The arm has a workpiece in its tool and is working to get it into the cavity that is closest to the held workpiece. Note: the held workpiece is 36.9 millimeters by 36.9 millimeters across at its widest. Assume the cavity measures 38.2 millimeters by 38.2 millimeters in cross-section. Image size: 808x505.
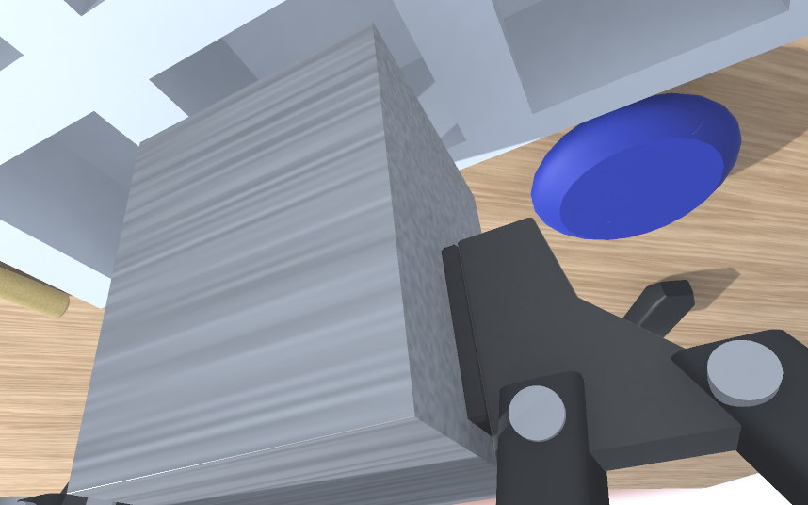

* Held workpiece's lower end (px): [321, 171]
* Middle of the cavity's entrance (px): [320, 112]
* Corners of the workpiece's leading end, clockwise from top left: [139, 142], [372, 20], [474, 196], [290, 263]
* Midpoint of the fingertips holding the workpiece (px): [320, 309]
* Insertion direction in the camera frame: [-0.06, -0.85, 0.52]
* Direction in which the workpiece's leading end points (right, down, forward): [-0.06, -0.85, 0.52]
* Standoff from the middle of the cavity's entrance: 13.7 mm
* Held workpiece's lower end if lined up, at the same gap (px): [322, 174]
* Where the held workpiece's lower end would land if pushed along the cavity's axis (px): [320, 110]
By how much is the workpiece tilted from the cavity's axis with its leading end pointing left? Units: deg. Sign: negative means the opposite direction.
0.1
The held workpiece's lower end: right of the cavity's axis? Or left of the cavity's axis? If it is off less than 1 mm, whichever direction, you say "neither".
neither
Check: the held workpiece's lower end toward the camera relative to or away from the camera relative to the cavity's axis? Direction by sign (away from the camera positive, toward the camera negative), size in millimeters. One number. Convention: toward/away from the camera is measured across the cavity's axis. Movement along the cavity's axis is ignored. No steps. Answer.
-0.6
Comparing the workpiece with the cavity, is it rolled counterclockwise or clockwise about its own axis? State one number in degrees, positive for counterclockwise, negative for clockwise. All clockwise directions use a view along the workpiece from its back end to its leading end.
0.0
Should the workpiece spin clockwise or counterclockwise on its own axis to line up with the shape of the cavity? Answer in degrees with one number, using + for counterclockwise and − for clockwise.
0.0
